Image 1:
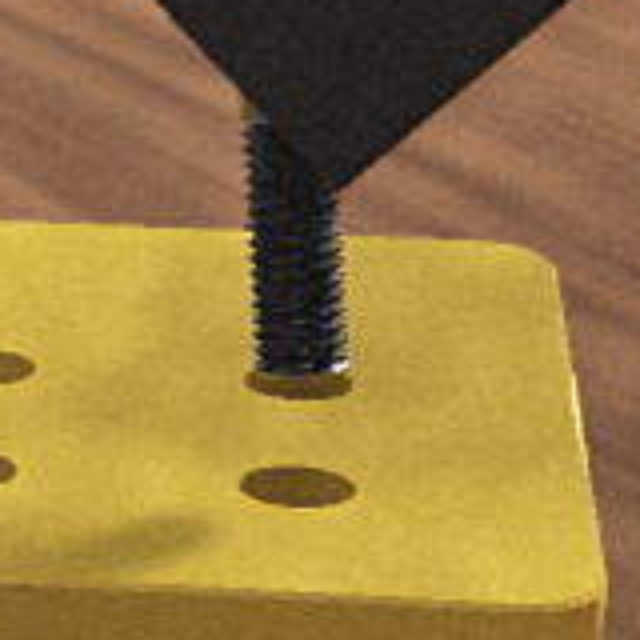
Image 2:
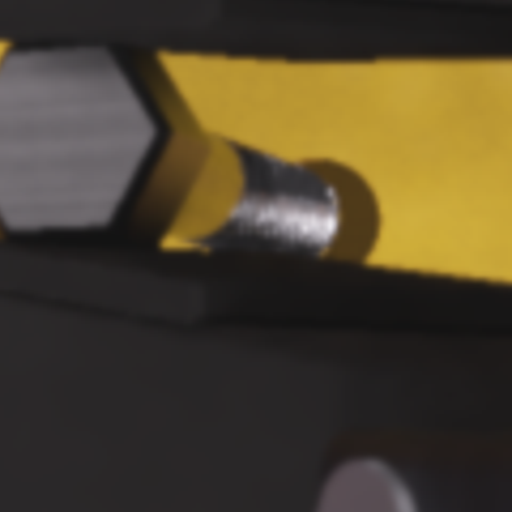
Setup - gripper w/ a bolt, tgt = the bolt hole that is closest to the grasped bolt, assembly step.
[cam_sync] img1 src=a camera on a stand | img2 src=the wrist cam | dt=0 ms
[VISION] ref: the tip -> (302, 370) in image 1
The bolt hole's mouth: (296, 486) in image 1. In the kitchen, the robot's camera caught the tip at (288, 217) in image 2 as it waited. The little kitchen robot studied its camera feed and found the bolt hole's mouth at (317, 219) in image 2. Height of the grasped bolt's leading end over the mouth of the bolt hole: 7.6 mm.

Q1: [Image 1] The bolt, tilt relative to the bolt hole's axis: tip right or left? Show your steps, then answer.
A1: Tip at (302, 370)
10 mm back along its center line: (293, 210)
If it were straight, that would be at (311, 214)
The difference has a component of 18.3 px left
At about 16.73 px/mm, that's 18.3 / 16.73 = 1.1 mm
Its rear end leans asin(1.1 / 10) = 6° that way, so its tip points right
=> Right

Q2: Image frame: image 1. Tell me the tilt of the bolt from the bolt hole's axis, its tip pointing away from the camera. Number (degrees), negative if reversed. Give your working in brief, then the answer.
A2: If it were straight, the bolt would be seen about 71° from end-on
It's seen about 78° from end-on
Its rear end leans 78 - 71 = 7° away from the camera, so its tip points towards the camera
=> -7

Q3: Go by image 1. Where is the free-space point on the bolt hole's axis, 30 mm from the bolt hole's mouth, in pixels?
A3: (325, 17)

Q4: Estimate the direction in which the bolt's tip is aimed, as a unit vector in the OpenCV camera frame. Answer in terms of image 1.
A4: [0.10, 0.97, 0.23]

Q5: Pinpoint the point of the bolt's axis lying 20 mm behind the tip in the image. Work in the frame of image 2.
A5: (157, 172)

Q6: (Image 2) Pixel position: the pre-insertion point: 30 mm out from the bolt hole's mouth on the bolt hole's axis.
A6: (193, 224)

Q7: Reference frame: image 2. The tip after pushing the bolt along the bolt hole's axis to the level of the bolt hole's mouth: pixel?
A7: (315, 216)

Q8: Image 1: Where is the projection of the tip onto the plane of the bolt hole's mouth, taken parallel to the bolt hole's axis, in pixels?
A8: (295, 485)
